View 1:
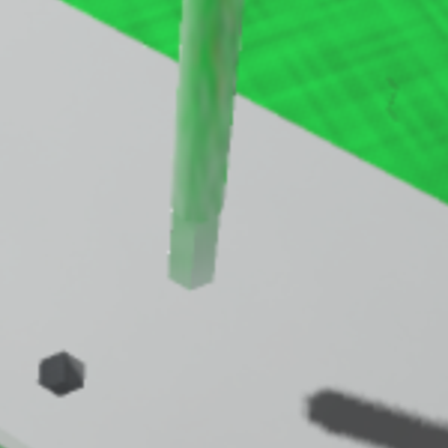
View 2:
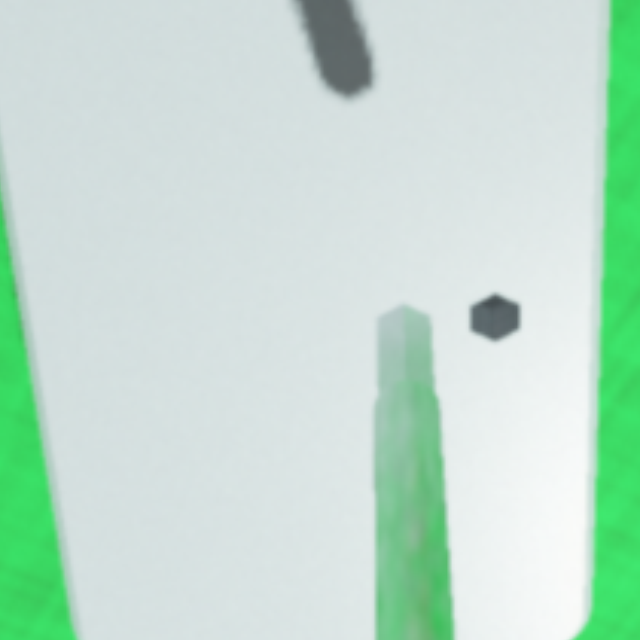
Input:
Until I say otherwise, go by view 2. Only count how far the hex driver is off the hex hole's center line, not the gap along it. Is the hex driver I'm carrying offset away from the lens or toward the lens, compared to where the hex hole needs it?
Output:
It's offset toward the lens.
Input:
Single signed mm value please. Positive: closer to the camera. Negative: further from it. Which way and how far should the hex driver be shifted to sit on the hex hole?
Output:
-8.5
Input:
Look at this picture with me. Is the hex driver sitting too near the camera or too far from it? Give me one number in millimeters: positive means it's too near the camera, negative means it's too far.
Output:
+8.5 mm
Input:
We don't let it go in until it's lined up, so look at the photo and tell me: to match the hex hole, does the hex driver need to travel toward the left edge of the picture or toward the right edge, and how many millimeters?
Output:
Toward the right edge, 6.7 mm
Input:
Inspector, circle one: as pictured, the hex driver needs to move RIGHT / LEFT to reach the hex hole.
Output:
Right
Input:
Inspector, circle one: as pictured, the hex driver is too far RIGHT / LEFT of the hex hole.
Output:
Left
